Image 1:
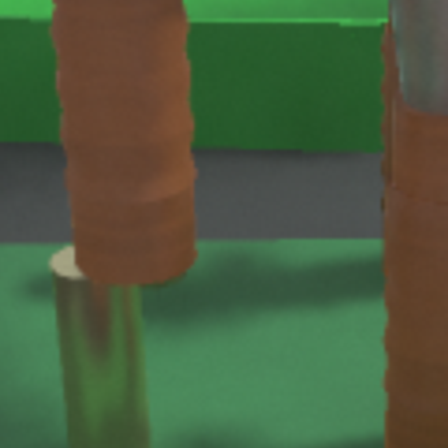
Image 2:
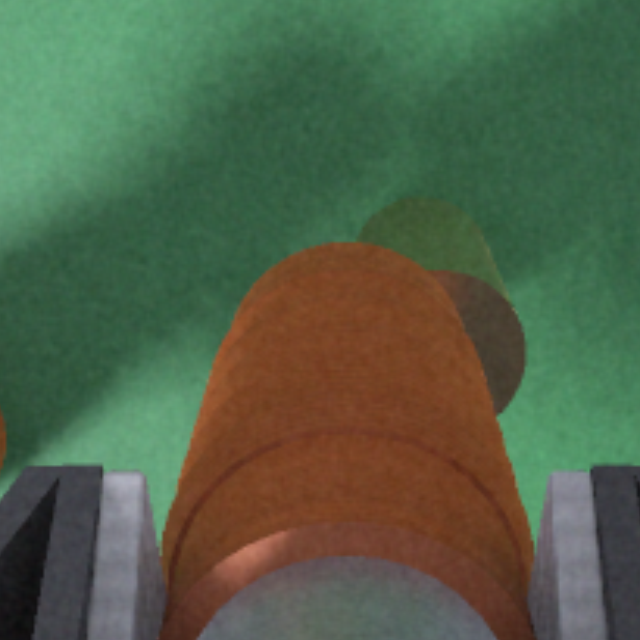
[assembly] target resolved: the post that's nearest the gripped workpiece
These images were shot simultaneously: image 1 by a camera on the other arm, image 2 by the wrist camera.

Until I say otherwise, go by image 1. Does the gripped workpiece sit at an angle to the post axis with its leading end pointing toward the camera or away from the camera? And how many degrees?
0°

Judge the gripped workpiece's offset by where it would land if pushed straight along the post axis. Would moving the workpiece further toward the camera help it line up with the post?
No

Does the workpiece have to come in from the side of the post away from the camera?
No

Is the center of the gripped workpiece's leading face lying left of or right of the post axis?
right

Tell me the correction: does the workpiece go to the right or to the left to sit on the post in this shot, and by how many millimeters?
To the left, 6.2 millimeters

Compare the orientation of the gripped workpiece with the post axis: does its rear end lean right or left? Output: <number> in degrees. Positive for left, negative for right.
0

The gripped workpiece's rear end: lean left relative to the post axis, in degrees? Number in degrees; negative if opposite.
0
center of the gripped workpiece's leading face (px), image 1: (136, 259)
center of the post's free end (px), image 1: (94, 259)
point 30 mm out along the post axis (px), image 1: (77, 64)
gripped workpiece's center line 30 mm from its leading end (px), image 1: (122, 62)
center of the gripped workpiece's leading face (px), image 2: (347, 360)
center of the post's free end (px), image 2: (439, 356)
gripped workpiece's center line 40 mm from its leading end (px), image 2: (347, 553)
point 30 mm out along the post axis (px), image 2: (466, 484)
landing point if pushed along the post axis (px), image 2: (347, 357)
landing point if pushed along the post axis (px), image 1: (136, 265)

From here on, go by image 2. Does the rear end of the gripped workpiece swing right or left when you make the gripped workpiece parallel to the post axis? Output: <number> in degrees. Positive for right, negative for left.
0
